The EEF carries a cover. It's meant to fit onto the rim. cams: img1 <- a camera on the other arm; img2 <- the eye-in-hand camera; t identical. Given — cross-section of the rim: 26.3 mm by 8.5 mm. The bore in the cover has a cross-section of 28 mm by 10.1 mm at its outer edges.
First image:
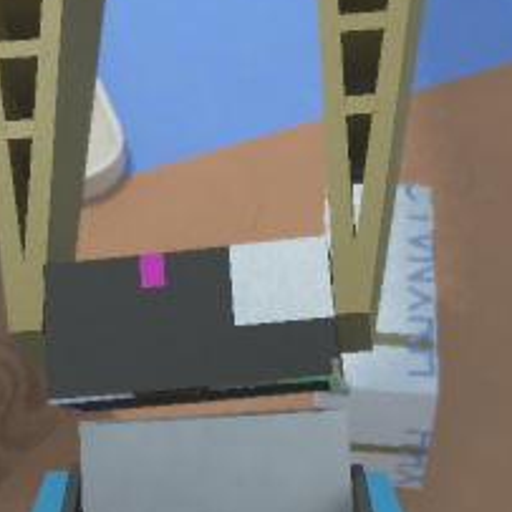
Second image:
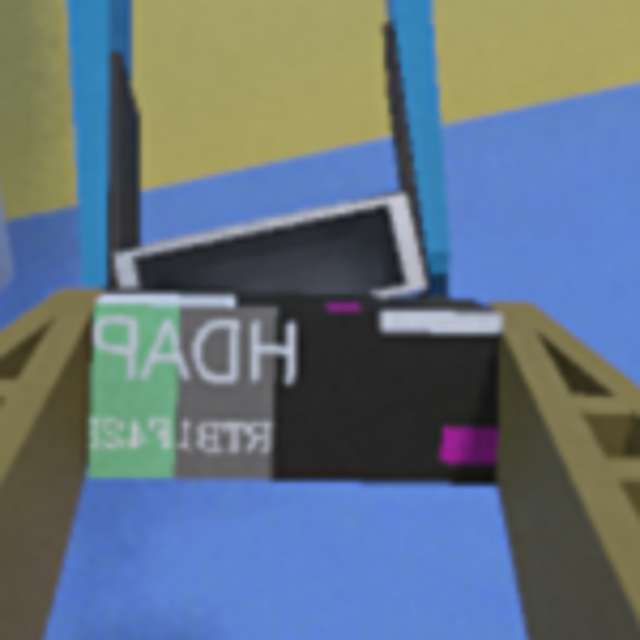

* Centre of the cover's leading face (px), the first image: (201, 396)
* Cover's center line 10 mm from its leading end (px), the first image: (194, 304)
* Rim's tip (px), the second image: (269, 271)
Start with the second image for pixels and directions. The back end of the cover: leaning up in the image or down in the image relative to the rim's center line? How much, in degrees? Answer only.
Down, 8.2°
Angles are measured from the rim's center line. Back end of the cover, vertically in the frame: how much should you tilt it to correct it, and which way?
8.2°, up
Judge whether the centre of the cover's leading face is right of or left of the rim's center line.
Right
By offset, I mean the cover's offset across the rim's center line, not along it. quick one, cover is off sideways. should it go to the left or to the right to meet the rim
to the left
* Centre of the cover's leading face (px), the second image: (290, 368)
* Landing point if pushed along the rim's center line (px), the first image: (201, 412)
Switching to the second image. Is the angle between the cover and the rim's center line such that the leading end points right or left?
Left
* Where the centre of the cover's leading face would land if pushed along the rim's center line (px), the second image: (290, 369)
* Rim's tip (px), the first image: (210, 416)
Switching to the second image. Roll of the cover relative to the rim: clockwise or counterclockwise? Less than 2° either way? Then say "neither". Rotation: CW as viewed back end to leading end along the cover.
Clockwise
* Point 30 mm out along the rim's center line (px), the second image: (262, 235)
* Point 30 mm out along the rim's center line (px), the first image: (196, 124)
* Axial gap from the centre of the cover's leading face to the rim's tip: 1.6 mm
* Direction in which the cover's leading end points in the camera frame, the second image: [-0.04, 0.06, 1.00]
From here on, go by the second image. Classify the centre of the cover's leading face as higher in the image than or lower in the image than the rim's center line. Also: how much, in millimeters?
Lower, 8.5 mm
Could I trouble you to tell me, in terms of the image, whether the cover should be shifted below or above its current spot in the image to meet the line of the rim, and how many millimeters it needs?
Above, 8.5 mm
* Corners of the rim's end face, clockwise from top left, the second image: (113, 254), (405, 193), (426, 287), (131, 350)
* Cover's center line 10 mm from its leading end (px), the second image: (294, 385)
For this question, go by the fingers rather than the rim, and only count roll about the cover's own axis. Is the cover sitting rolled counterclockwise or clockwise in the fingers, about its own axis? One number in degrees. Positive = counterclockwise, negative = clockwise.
-0.2
